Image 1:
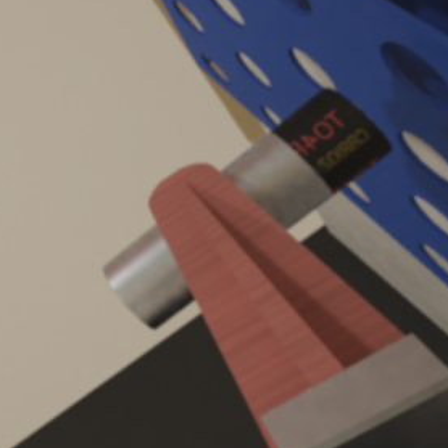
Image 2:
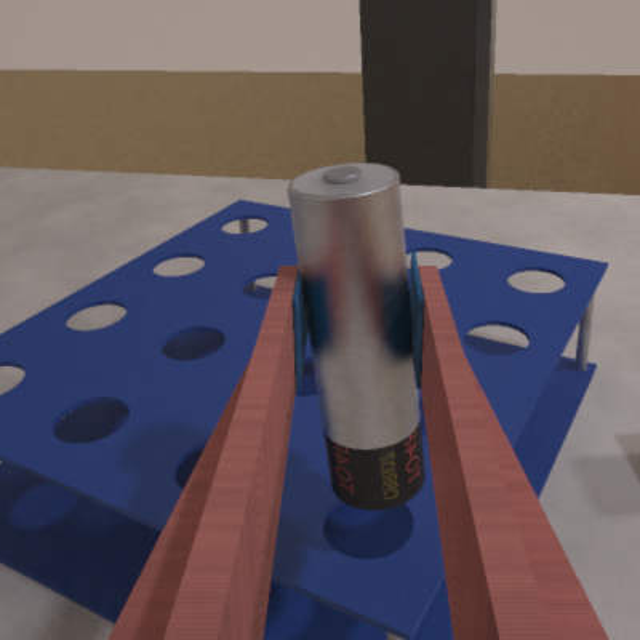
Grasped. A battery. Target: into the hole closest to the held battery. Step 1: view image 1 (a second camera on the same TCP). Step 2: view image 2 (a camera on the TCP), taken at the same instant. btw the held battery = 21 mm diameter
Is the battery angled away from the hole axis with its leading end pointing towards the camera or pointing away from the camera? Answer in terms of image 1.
Towards
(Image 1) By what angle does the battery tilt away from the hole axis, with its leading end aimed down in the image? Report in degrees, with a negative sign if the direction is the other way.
-2
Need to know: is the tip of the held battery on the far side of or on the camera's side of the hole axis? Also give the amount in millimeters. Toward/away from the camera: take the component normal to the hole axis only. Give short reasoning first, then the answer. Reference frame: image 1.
Image 1: leading end at x=358, y=118, hole at x=416, y=76
Image 2: leading end at x=378, y=478, hole at x=368, y=522
Let g be the gap along the axis, d the offset away from image 1's camera, and s the offset downward in image 1
s ≈ -0.2 mm
In image 1 it looks 14.4 mm out along the axis: 0.95 g + 0.32 d = 14.4
In image 2 it looks 2.7 mm across the axis (right is positive): -0.55 d - 0.83 s = 2.7
Solving: g = 16.7 mm, d = -4.6 mm
=> Camera's side, 4.6 mm
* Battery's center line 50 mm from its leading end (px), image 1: x=188, y=250
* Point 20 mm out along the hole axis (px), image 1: x=342, y=130
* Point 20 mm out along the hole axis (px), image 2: x=364, y=456
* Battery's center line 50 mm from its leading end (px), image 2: x=354, y=275
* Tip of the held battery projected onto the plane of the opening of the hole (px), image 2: x=380, y=534
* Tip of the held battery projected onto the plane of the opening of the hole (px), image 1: x=421, y=71
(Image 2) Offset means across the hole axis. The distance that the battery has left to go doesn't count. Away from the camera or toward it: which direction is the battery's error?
Toward the camera.
